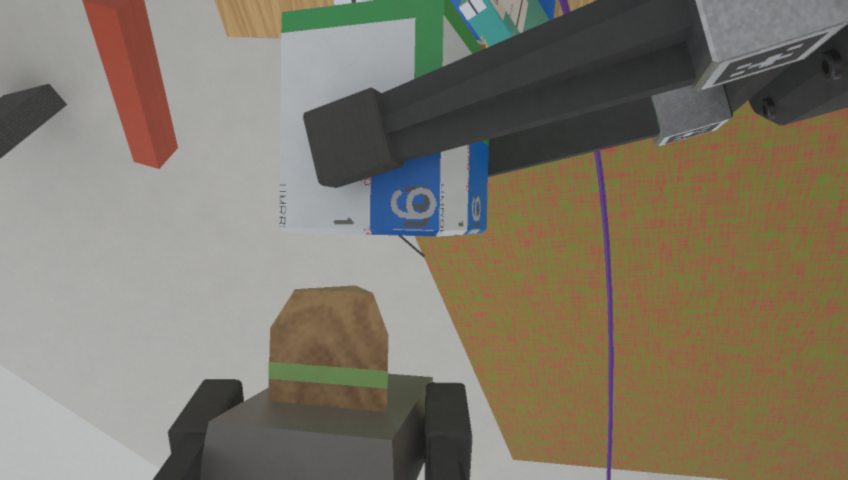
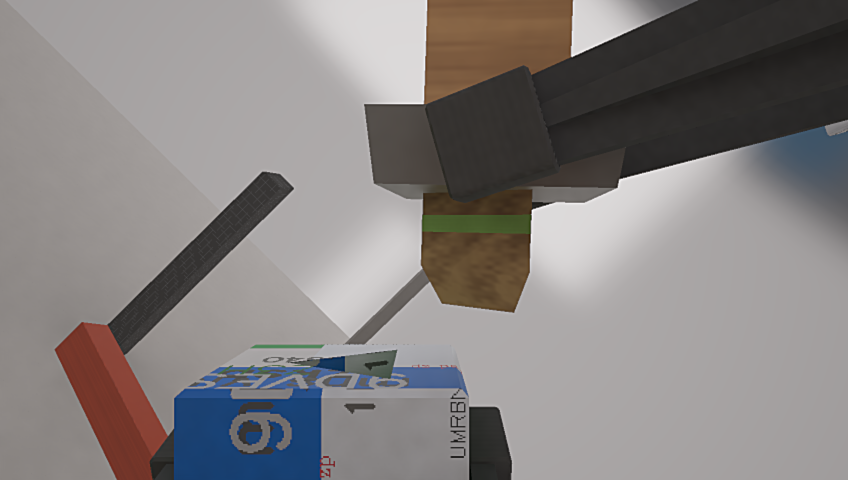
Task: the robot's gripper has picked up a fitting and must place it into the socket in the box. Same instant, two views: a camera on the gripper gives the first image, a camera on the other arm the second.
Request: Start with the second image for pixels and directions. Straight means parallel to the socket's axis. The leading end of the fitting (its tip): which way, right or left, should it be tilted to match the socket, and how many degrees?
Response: Right, 1.9°
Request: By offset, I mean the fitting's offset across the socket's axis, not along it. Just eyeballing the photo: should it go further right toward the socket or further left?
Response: It should go further left.
